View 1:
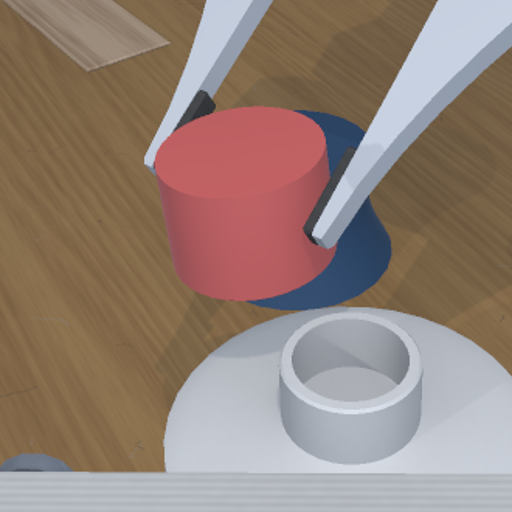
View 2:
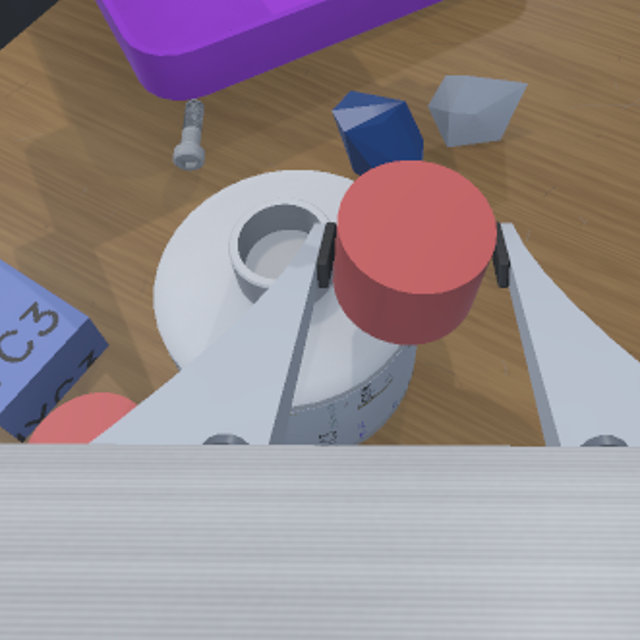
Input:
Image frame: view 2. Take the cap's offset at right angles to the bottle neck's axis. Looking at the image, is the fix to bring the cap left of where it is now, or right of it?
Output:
The fix is to bring it left.

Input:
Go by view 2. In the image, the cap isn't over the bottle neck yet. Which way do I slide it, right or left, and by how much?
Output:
Left, 23.7 mm

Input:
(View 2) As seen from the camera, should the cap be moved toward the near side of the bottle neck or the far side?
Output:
far

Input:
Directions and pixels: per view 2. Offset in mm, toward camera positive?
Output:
13.6 mm

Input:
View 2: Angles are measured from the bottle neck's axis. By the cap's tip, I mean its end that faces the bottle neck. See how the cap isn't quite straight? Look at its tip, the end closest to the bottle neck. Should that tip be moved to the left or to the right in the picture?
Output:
Right
